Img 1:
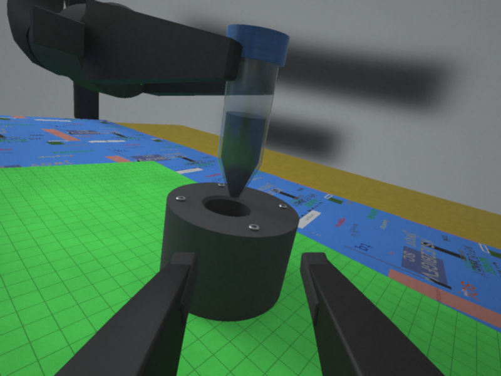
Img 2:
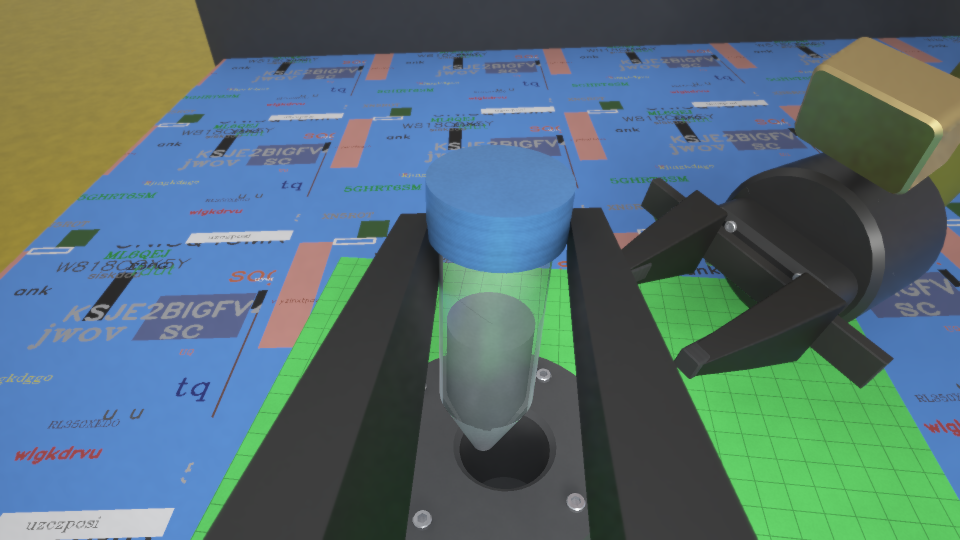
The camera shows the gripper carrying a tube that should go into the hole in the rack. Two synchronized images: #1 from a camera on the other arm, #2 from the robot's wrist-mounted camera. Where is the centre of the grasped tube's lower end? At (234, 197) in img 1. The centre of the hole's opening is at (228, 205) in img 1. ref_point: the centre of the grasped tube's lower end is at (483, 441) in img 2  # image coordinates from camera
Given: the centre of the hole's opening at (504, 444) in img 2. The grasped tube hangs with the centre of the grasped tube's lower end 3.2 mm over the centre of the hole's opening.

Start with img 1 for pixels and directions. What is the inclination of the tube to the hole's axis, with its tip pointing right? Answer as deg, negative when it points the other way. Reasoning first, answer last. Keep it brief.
Tip at (234, 197)
50 mm back along its center line: (246, 112)
If it were straight, that would be at (249, 112)
The difference has a component of 2.5 px left
At about 1.85 px/mm, that's 2.5 / 1.85 = 1.4 mm
Its upper end leans asin(1.4 / 50) = 2° that way, so its tip points right
Answer: 2

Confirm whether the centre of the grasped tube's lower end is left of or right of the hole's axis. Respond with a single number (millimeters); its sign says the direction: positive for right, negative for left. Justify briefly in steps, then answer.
Tip at (234, 197), hole at (228, 205)
Gap along the axis ≈ 3.2 mm
Pushed straight in, it lands at (233, 202)
Its miss has a component of 4.1 px right
Scale that way ≈ 1.68 px/mm
Offset = 4.1 / 1.68 = 2.4 mm
Answer: 2.4

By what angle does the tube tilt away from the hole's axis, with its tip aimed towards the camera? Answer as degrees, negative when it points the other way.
-3

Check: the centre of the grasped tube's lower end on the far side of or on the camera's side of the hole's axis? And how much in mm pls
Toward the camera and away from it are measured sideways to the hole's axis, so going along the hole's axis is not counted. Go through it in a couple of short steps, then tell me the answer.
Img 1: tip at (234, 197), hole at (228, 205)
Img 2: tip at (483, 441), hole at (504, 444)
Let g be the gap along the axis, d the offset away from img 1's camera, and s the offset to the right in img 1
s ≈ 2.5 mm
In img 1 it looks 5.2 mm out along the axis: 0.93 g + 0.37 d = 5.2
In img 2 it looks -6.4 mm across the axis (right is positive): -0.82 d - 0.58 s = -6.4
Solving: g = 3.2 mm, d = 6.0 mm
Answer: Far side, 6.0 mm
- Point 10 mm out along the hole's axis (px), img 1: (231, 189)
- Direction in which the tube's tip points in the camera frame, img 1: [-0.16, 0.92, 0.35]
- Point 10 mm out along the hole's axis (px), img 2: (504, 423)
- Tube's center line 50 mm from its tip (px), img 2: (491, 316)
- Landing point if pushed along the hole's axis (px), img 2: (483, 448)

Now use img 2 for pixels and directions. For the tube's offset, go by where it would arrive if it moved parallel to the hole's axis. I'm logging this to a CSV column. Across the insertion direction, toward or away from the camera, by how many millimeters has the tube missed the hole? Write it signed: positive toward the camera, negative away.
1.3
